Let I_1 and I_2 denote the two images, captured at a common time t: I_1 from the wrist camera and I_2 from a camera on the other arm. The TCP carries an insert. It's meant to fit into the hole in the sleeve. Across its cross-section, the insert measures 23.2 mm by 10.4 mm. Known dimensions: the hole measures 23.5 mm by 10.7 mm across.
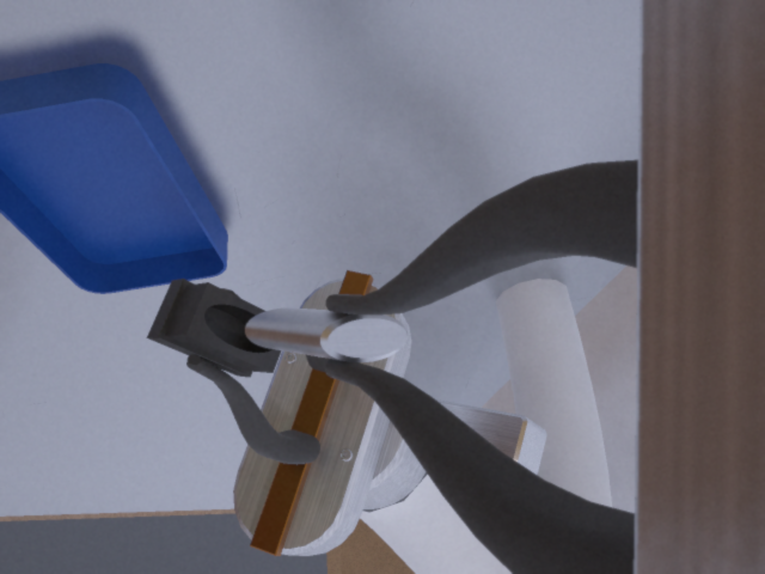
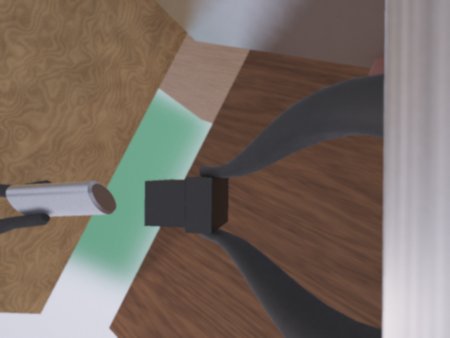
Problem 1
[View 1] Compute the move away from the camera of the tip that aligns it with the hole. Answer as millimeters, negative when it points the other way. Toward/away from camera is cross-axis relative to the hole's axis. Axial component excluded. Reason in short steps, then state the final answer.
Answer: View 1: tip at [284, 328], hole at [241, 329]
View 2: tip at [104, 198], hole at [159, 200]
Let g be the gap along the axis, d the offset away from view 1's camera, and s the offset downward in view 1
s ≈ 0.0 mm
In view 1 it looks 10.6 mm out along the axis: 0.45 g + 0.89 d = 10.6
In view 2 it looks 20.7 mm out along the axis: 0.94 g + 0.32 d + 0.11 s = 20.7
Solving: g = 21.7 mm, d = 0.9 mm
Answer: -0.9
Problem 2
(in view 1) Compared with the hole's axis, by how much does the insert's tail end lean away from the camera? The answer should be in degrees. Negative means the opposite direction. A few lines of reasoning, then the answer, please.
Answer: If it were straight, the insert would be seen about 31° from end-on
It's seen about 30° from end-on
Its tail end leans 31 - 30 = 1° toward the camera, so its tip points away from the camera
Answer: -1
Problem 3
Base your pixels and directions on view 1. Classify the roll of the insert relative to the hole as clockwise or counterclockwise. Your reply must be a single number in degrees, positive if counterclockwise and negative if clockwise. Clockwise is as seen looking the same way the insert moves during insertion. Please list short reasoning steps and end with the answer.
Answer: Across its tip, its midline runs from [284, 344] to [285, 312]
Matched to the hole, that would run from [278, 343] to [291, 313]
So it's rolled about 25° counterclockwise
Answer: 25
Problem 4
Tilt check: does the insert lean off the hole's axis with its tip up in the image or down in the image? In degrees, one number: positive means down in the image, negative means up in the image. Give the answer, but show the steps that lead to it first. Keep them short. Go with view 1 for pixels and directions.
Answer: Tip at [284, 328]
30 mm back along its center line: [355, 336]
If it were straight, that would be at [356, 327]
The difference has a component of 9.2 px down in the image
At about 4.64 px/mm, that's 9.2 / 4.64 = 2.0 mm
Its tail end leans asin(2.0 / 30) = 4° that way, so its tip points up in the image
Answer: -4
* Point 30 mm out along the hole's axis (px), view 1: [299, 328]
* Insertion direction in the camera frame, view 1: [-0.63, 0.06, 0.77]
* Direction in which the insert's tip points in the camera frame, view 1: [-0.62, -0.01, 0.78]
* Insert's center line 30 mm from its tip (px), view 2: [34, 201]
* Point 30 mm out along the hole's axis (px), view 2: [86, 198]
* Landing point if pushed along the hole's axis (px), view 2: [158, 199]
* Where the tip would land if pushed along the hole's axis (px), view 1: [244, 328]
